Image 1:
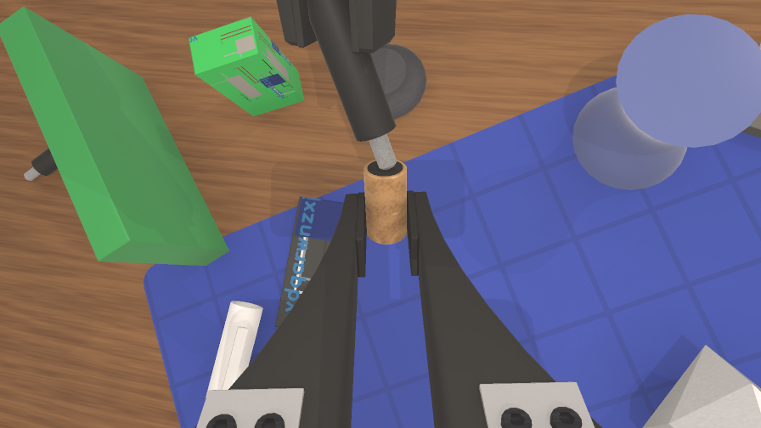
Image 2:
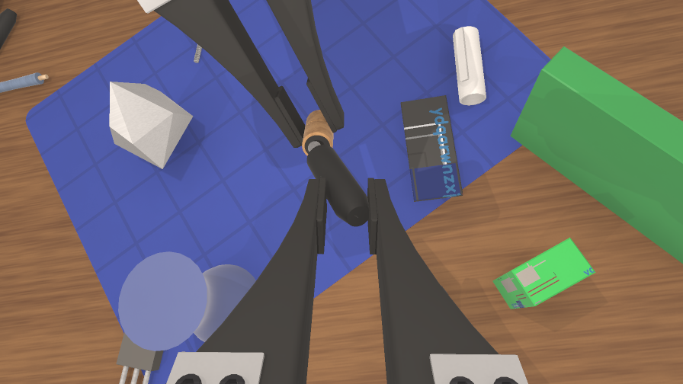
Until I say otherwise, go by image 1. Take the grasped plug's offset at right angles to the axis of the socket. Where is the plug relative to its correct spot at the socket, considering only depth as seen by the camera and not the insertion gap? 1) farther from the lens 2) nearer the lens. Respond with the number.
2

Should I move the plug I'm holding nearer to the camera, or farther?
I should move it farther.

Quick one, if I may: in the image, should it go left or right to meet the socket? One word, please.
left

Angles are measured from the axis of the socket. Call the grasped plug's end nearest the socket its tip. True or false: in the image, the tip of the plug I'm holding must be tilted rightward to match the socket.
False

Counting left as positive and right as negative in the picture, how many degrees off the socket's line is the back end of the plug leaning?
18°

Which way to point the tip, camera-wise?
Away from the camera.
